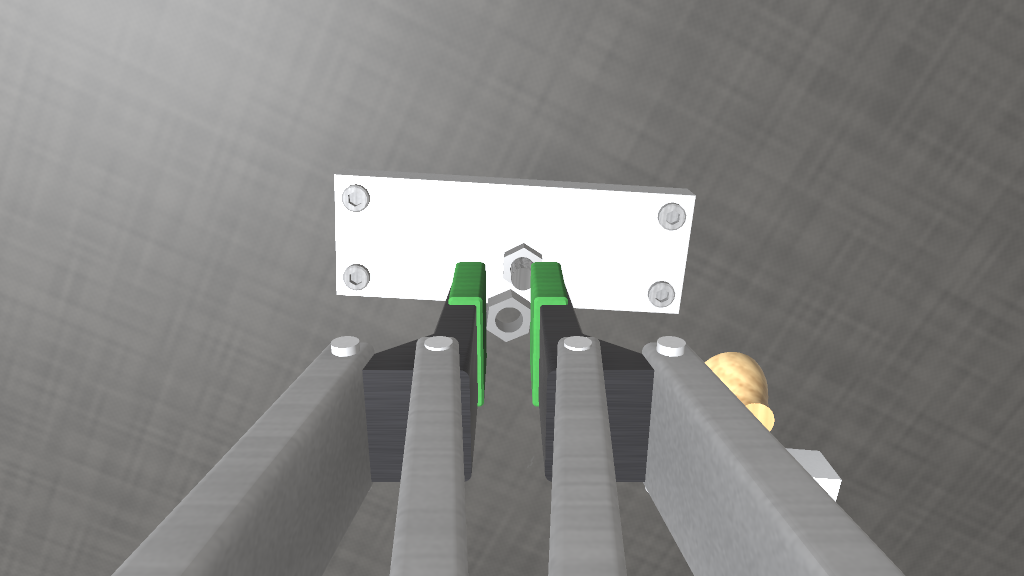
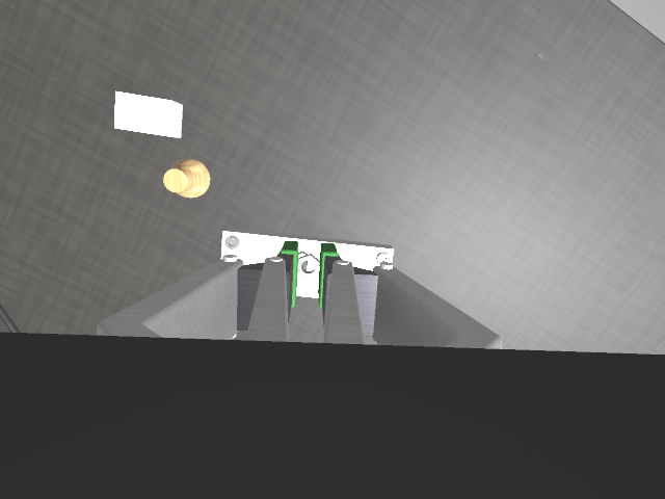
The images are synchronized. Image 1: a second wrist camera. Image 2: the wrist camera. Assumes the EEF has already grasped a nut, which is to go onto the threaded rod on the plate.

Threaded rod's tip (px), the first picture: (523, 279)
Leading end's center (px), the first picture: (507, 310)
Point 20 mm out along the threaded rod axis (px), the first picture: (524, 307)
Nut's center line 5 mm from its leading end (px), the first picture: (509, 319)
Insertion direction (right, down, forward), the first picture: [0.00, -0.33, 0.95]
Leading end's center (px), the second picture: (309, 264)
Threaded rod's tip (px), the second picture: (301, 267)
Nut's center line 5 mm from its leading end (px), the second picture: (308, 266)
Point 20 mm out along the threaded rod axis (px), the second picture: (299, 280)
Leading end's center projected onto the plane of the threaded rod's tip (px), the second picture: (309, 259)
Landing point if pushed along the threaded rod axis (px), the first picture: (507, 297)
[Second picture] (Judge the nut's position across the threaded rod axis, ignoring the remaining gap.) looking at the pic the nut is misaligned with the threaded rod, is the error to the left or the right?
to the right
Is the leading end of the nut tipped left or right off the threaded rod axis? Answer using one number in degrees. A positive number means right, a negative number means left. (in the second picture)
4
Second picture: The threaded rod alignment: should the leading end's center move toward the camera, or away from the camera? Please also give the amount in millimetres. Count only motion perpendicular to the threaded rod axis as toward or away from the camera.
4.6 mm away
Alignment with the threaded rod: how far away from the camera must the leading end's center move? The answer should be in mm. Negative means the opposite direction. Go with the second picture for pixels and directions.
4.6
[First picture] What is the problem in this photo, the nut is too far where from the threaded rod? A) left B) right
A
